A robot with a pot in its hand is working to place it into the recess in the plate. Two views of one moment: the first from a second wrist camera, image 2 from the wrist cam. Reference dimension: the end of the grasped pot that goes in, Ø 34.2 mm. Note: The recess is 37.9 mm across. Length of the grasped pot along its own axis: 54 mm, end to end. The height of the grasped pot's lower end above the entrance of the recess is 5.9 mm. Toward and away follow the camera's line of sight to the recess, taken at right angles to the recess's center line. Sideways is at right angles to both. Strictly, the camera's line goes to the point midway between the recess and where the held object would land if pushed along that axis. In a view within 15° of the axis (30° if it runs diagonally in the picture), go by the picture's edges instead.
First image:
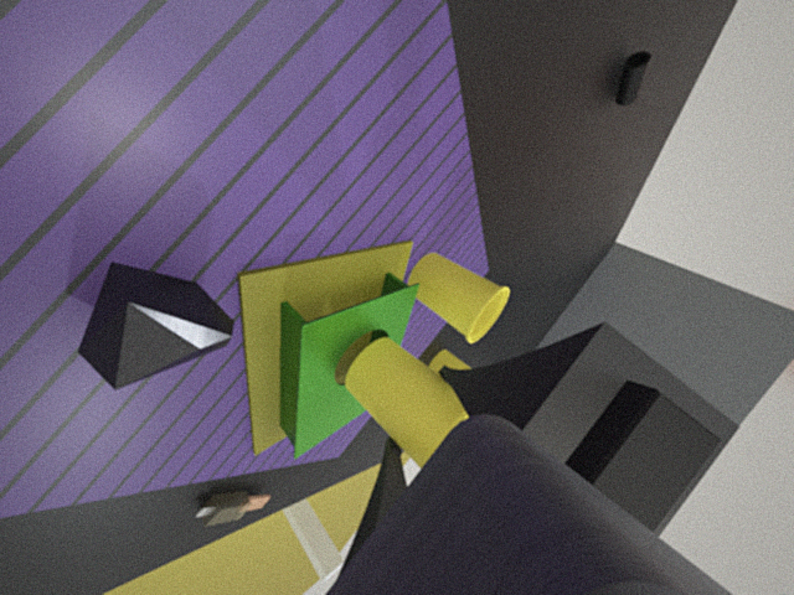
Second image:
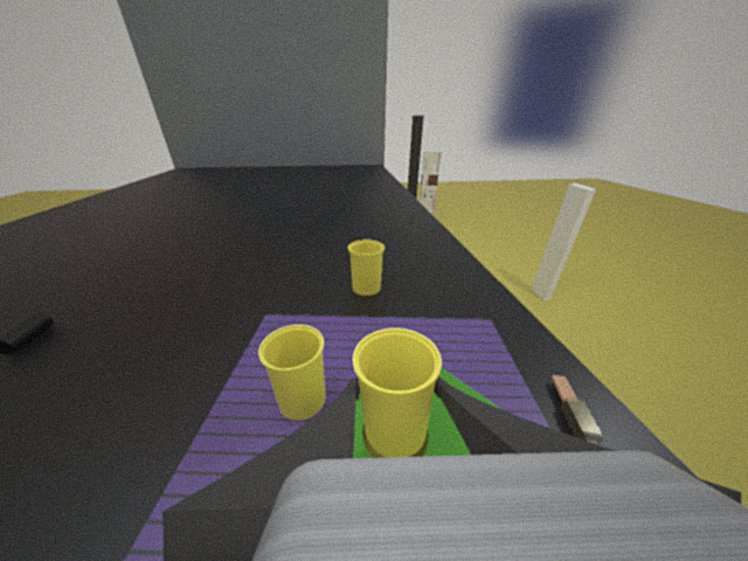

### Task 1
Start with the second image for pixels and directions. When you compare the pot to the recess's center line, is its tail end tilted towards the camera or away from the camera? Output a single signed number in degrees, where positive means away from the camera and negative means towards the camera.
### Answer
1
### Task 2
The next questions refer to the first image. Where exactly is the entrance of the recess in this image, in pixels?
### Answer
[363, 357]
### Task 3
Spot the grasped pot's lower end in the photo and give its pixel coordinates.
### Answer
[370, 364]
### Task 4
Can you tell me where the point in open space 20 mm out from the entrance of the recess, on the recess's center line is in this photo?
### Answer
[388, 382]
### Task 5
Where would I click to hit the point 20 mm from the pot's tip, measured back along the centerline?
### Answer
[397, 388]
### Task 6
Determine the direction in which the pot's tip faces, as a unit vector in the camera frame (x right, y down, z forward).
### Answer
[-0.72, -0.50, 0.49]
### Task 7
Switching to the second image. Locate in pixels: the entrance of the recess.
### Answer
[395, 432]
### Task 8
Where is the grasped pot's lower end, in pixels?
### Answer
[395, 426]
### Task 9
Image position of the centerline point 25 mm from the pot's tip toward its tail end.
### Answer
[395, 397]
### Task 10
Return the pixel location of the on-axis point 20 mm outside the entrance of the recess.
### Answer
[396, 411]
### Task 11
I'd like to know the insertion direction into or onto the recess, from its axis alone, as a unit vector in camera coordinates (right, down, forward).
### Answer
[0.00, 0.86, 0.52]
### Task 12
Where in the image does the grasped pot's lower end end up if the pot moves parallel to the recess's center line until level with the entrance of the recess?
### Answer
[394, 432]
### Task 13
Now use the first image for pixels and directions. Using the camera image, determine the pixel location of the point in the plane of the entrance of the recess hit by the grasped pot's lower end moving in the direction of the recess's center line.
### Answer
[363, 357]
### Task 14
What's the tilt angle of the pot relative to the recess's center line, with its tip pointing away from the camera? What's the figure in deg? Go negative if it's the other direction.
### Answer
-1
